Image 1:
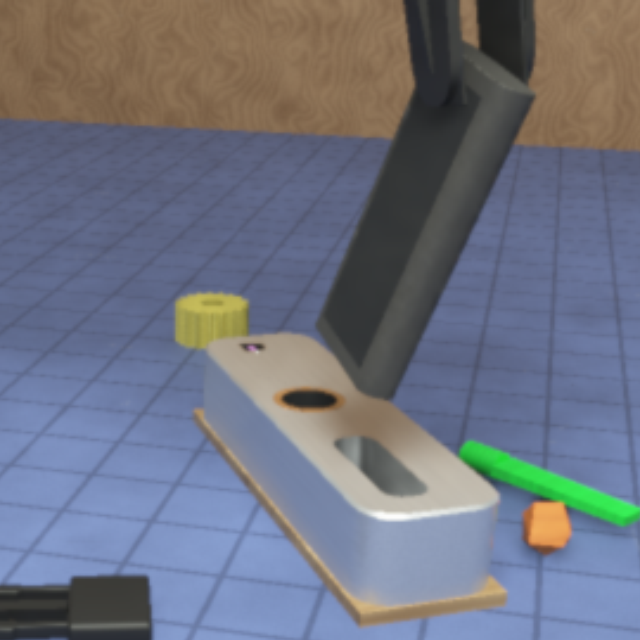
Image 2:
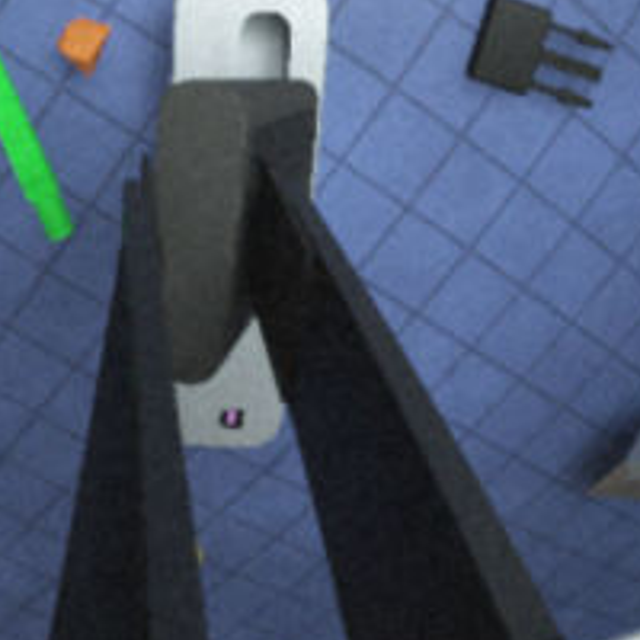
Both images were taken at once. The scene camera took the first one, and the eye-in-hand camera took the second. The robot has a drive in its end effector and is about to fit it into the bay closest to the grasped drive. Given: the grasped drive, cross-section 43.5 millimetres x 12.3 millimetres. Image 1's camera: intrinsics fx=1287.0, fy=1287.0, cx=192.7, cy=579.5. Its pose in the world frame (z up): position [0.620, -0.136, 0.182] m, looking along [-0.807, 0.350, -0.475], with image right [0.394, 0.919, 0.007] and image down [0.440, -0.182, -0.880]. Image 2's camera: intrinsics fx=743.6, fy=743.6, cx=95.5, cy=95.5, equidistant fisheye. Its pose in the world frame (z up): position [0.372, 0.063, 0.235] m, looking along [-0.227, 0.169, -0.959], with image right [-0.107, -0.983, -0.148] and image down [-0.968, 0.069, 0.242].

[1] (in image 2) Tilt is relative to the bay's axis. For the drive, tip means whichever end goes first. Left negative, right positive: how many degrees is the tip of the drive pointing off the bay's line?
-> 10°
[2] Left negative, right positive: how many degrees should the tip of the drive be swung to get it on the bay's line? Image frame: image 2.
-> -10°
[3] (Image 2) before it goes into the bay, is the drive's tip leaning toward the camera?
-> no
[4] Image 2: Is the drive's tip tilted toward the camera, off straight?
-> No.
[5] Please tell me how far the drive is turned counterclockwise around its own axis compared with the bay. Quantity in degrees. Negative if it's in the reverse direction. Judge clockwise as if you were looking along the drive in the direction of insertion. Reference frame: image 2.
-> 0
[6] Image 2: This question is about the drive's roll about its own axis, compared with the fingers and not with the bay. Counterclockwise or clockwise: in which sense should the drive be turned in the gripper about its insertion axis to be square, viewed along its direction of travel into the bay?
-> Counterclockwise
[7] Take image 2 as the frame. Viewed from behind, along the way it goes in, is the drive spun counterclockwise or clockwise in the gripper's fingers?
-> clockwise
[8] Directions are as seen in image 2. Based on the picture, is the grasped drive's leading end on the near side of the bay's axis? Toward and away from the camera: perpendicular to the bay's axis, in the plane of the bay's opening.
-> No
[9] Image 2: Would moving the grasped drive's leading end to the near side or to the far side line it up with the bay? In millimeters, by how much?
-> 12.9 mm to the near side
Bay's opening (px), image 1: [378, 465]
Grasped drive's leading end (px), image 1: [352, 360]
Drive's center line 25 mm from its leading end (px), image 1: [387, 282]
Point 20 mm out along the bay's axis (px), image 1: [384, 400]
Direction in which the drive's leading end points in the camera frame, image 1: [-0.32, 0.77, 0.55]
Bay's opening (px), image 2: [263, 91]
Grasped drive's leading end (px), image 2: [289, 166]
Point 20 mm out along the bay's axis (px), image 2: [268, 110]
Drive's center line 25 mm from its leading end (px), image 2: [271, 179]
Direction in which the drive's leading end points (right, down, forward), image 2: [0.40, -0.03, 0.92]
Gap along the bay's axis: 28.6 mm
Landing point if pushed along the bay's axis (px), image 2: [279, 132]
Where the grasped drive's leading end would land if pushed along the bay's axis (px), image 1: [346, 452]
